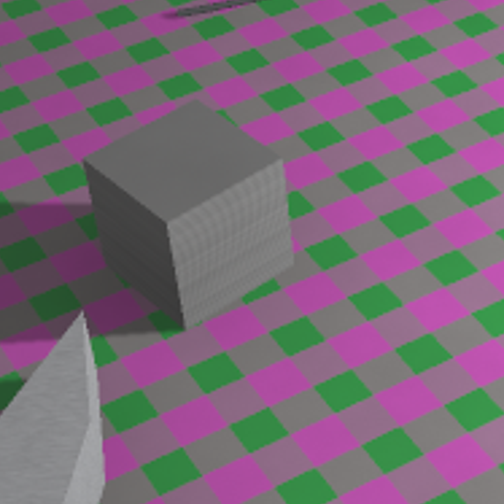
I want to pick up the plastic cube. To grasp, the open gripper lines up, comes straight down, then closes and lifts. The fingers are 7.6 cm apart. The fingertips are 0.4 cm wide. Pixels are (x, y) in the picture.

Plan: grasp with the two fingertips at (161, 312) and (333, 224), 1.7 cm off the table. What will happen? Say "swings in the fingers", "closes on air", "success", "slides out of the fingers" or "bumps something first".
slides out of the fingers
